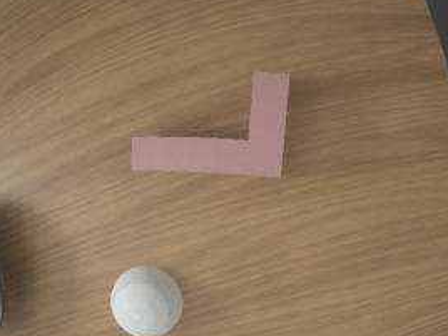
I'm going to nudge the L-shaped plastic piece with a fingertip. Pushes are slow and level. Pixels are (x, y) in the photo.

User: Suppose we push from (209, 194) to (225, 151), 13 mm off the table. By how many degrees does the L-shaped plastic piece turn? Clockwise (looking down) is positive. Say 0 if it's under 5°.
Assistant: 0
